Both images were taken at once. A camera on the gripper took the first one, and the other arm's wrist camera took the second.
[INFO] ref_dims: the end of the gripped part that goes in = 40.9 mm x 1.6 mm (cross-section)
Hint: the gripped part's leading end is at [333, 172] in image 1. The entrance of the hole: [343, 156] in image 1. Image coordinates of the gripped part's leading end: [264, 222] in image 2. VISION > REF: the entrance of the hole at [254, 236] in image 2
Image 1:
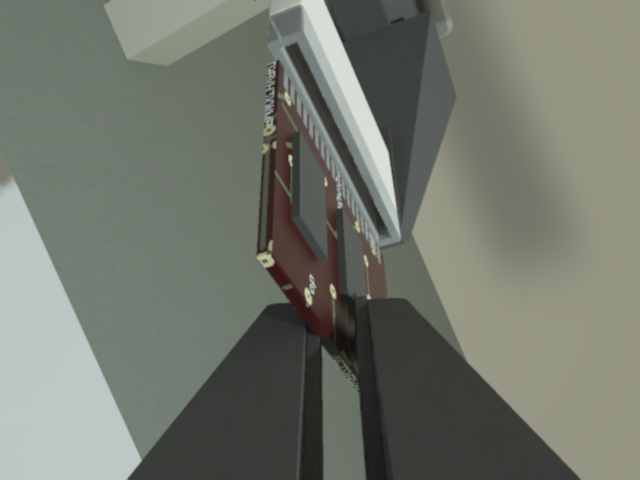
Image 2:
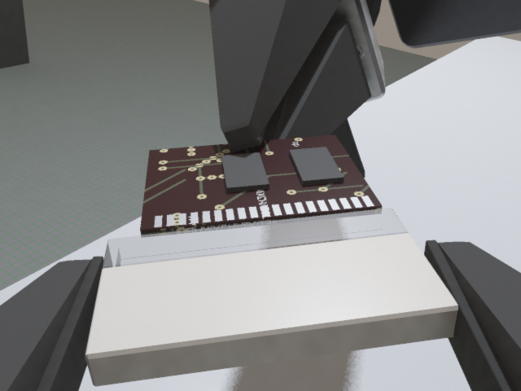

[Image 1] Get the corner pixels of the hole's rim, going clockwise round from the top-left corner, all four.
[281, 48], [297, 43], [391, 237], [378, 241]
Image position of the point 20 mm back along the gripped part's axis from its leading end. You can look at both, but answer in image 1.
[339, 279]
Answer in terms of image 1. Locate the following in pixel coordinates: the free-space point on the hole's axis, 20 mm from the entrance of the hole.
[351, 254]
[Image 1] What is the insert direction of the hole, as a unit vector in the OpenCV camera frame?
[-0.03, -0.74, 0.67]
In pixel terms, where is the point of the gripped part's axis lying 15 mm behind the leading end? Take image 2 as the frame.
[253, 181]
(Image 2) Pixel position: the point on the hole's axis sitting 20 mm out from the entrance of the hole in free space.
[241, 179]
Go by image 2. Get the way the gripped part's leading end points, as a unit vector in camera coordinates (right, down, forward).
[0.14, 0.48, -0.87]
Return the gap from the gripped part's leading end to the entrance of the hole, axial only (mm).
5.7 mm
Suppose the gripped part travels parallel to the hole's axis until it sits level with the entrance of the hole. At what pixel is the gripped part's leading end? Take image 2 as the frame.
[269, 240]
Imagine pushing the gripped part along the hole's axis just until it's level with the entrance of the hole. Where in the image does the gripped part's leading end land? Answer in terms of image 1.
[332, 147]
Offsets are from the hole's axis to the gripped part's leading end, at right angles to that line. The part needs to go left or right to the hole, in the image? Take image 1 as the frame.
Right
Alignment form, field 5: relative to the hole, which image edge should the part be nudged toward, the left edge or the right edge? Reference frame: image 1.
Right edge
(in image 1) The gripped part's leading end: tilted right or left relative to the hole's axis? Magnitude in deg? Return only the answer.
0°
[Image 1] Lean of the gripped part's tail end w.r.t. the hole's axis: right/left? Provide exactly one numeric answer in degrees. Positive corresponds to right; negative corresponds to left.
0
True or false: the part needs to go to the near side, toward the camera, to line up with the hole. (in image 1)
False
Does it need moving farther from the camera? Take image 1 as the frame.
Yes.
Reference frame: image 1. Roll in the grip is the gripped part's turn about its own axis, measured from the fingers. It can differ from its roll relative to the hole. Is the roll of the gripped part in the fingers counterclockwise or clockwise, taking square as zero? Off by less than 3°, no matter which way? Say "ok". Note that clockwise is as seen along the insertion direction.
Counterclockwise
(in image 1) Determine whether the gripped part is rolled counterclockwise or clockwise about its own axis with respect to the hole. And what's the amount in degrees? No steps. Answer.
Counterclockwise, 1°
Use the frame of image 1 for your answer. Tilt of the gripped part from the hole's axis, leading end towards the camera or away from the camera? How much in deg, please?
0°
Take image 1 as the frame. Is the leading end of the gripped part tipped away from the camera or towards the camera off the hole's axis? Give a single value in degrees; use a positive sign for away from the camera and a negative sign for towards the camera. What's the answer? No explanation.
0
